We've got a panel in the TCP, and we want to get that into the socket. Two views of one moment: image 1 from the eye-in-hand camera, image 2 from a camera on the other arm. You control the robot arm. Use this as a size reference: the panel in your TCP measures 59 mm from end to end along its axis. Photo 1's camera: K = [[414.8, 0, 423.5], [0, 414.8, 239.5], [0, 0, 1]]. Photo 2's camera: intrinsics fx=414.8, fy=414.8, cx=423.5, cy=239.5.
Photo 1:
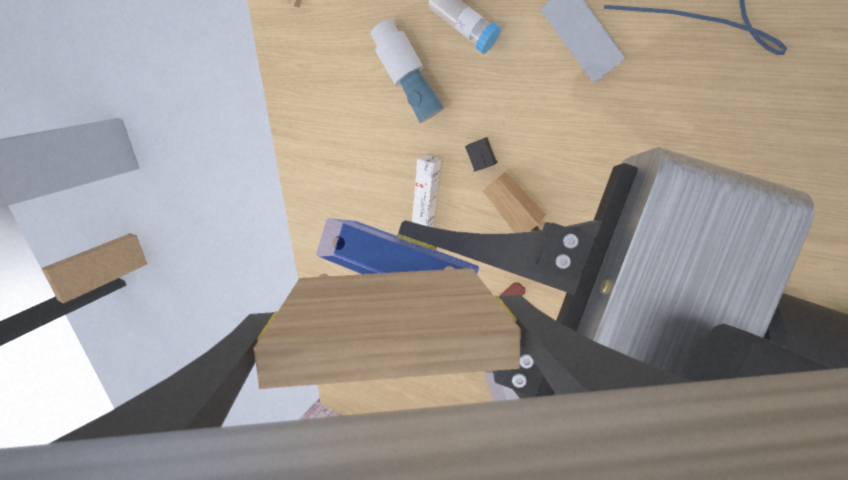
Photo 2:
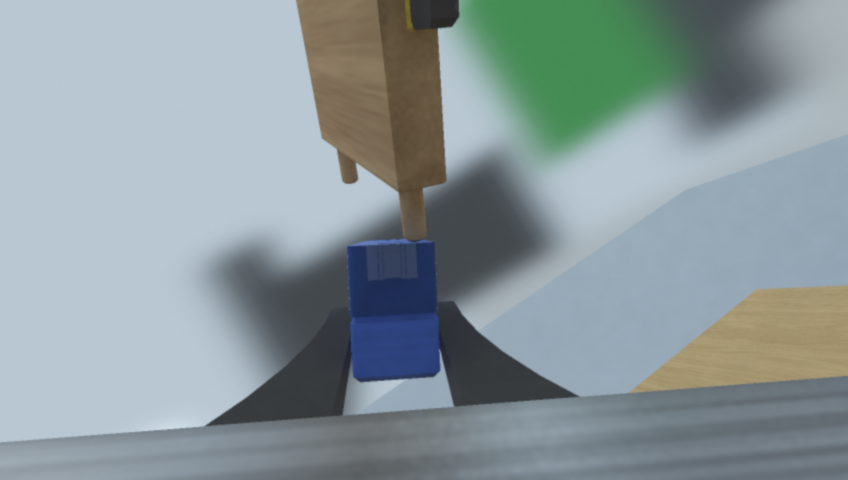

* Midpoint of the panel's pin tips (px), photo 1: (387, 275)
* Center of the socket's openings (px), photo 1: (388, 262)
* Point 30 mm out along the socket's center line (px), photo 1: (350, 267)
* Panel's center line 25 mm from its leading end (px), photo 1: (388, 301)
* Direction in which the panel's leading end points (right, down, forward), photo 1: [-0.10, -0.21, 0.97]
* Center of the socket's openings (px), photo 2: (391, 241)
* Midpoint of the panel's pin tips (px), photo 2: (377, 205)
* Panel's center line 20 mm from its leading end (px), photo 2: (364, 116)
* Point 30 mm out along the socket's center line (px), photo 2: (385, 116)
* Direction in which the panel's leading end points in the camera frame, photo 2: [0.08, 0.89, 0.44]
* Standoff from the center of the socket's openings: 8.6 mm
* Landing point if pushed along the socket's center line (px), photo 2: (378, 242)
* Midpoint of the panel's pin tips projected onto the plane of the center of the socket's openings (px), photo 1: (396, 273)

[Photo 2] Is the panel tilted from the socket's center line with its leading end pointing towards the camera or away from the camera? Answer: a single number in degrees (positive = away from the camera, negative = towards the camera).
+25

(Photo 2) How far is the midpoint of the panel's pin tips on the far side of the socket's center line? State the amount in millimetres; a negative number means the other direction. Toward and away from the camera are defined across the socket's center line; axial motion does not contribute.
-4.2

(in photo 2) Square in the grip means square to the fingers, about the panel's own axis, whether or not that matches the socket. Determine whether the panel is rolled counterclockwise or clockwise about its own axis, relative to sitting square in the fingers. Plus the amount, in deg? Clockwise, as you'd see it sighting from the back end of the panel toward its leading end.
0°

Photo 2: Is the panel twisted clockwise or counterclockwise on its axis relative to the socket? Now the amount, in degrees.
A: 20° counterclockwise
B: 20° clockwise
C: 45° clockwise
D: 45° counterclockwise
A

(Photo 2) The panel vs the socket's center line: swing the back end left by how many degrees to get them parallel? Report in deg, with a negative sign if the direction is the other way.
-5

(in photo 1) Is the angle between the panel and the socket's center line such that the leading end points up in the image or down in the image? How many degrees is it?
16° up

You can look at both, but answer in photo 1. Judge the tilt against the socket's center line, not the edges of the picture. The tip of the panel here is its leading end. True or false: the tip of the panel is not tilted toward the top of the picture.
False
